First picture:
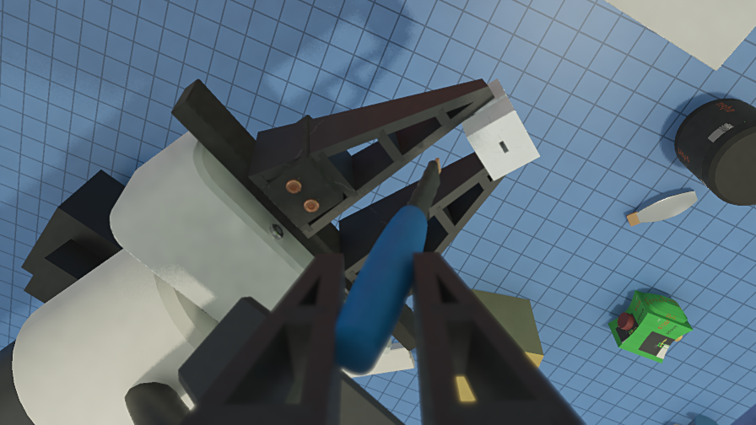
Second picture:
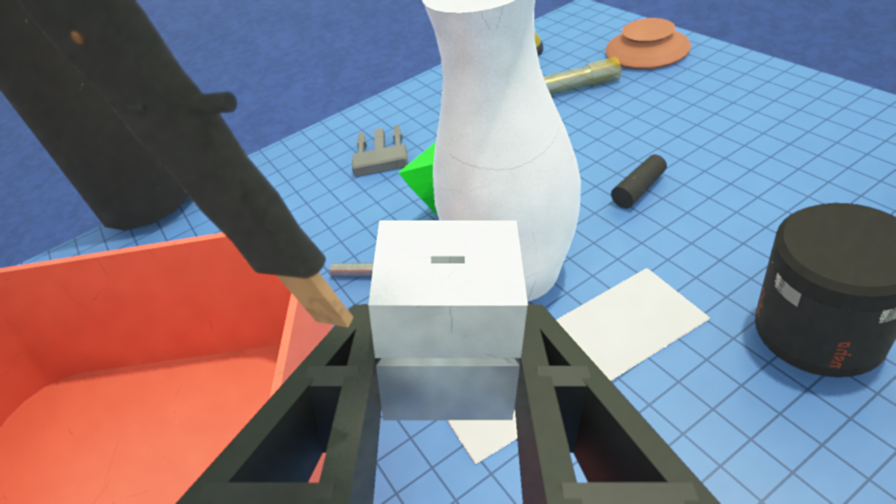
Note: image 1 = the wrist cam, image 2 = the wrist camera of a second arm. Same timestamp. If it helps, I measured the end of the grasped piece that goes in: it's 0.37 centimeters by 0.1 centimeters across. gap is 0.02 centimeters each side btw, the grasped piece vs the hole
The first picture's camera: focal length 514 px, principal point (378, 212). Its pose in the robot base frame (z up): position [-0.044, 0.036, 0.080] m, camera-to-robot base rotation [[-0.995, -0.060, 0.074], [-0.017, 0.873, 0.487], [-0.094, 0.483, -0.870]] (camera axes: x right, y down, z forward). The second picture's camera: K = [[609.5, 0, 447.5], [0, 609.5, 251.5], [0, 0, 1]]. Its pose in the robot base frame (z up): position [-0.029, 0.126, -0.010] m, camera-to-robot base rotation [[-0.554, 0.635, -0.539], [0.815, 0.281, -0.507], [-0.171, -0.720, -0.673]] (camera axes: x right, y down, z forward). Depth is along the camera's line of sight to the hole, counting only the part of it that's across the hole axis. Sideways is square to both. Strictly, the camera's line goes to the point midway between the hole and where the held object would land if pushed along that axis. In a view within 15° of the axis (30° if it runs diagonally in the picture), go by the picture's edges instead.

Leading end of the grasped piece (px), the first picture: (438, 164)
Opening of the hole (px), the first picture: (503, 147)
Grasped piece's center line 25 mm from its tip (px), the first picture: (423, 196)
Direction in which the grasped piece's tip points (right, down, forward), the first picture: [0.24, -0.38, 0.89]
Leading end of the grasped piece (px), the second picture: (335, 320)
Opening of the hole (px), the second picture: (448, 259)
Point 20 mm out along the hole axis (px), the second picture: (448, 107)
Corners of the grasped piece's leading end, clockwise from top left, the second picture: (321, 313), (354, 318), (349, 327), (316, 322)
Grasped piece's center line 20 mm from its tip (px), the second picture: (199, 153)
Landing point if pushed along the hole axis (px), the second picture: (344, 373)
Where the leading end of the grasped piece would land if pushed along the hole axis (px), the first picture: (435, 150)
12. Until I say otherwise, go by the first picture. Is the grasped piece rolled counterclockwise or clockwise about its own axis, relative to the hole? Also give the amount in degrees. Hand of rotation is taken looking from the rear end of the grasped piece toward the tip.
Clockwise, 23°
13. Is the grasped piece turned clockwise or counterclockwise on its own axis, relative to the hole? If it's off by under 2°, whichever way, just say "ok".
Clockwise
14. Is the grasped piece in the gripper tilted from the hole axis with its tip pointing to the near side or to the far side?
Far side
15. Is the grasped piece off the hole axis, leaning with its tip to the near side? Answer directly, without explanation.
No
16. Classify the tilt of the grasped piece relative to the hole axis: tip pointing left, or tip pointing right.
Right
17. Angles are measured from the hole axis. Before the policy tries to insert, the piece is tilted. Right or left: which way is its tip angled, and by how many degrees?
Right, 9 degrees
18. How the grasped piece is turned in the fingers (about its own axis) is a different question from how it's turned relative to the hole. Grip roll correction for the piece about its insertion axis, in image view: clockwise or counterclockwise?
clockwise
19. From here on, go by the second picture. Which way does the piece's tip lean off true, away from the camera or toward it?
Away
